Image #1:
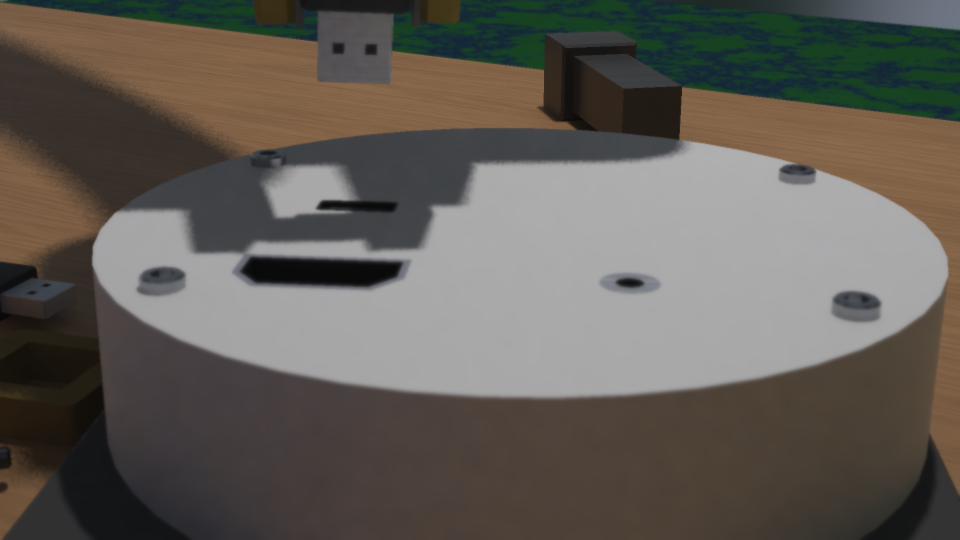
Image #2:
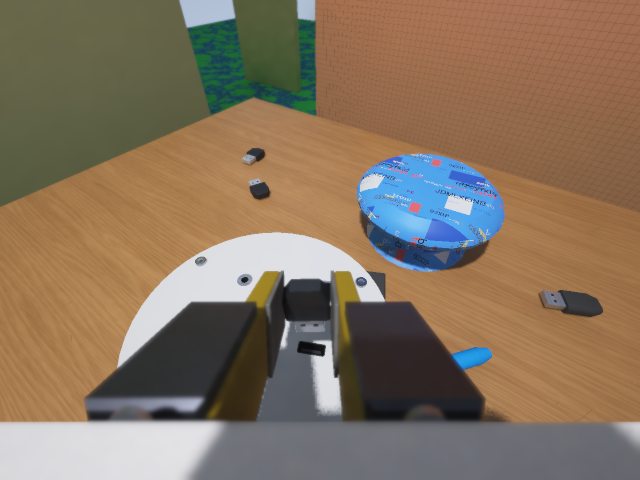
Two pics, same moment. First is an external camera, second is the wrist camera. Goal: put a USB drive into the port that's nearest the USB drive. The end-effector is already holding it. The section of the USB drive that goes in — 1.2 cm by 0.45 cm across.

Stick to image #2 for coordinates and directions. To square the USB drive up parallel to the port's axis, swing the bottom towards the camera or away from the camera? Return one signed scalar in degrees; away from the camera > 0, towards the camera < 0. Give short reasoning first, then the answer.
If it were straight, the USB drive would be seen about 27° from end-on
It's seen about 30° from end-on
Its upper end leans 30 - 27 = 3° away from the camera, so its bottom points towards the camera
Final answer: 3

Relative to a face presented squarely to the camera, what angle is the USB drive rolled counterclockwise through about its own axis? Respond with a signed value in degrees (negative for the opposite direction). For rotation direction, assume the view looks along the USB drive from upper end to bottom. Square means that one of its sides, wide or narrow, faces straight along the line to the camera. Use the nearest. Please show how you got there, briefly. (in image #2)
Across its bottom, its midline runs from [296, 327] to [324, 327]
Square to the camera, that would run from [296, 329] to [324, 325]
So it's rolled about 8° clockwise
Final answer: -8

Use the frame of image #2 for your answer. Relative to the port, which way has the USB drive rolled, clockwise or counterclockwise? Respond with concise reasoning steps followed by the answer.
Across its bottom, its midline runs from [296, 327] to [324, 327]
Matched to the port, that would run from [296, 325] to [324, 329]
So it's rolled about 9° counterclockwise
Final answer: Counterclockwise

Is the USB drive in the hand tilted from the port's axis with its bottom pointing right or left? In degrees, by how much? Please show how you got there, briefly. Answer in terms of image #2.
Bottom at [310, 327]
20 mm back along its center line: [306, 300]
If it were straight, that would be at [309, 302]
The difference has a component of 2.2 px left
At about 2.65 px/mm, that's 2.2 / 2.65 = 0.8 mm
Its upper end leans asin(0.8 / 20) = 2° that way, so its bottom points right
Final answer: Right, 2°
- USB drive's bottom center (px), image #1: [354, 80]
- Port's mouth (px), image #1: [357, 206]
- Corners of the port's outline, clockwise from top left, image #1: [323, 200], [397, 202], [392, 211], [317, 209]
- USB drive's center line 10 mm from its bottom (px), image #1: [355, 19]
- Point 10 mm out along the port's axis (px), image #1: [356, 148]
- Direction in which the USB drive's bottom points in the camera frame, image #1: [-0.05, 0.93, 0.37]
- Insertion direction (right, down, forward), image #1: [-0.01, 0.94, 0.33]
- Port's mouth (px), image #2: [311, 348]
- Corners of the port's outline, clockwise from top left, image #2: [299, 341], [325, 345], [323, 356], [297, 351]
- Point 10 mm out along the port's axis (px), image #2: [310, 339]
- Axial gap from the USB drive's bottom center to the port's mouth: 21.6 mm
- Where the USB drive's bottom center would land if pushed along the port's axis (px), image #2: [311, 348]
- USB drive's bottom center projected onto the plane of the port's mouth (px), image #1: [356, 206]
